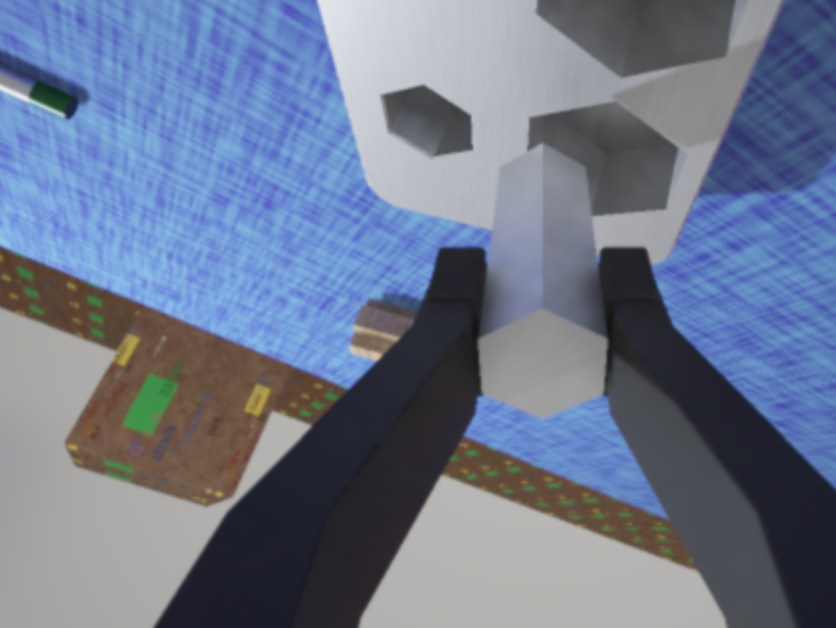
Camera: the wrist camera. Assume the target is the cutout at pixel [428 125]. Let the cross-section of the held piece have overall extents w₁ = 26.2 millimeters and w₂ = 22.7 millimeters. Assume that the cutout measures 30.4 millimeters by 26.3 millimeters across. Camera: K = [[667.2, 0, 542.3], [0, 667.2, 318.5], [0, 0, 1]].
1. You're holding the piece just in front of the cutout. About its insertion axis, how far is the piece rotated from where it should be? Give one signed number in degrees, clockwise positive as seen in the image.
-7°
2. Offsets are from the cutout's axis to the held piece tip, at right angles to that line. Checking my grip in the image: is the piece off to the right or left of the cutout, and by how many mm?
Right, 36.1 mm
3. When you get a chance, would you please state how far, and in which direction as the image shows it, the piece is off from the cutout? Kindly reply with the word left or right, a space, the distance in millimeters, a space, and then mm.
right 36.1 mm
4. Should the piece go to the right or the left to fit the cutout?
It should go to the left.
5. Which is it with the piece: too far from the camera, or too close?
Too close to the camera, 16.7 mm.
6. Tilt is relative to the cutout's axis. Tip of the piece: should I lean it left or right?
Right.
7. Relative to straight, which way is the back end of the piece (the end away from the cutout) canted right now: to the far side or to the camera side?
Camera side
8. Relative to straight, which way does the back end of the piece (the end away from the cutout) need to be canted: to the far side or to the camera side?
Far side
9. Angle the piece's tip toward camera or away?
toward
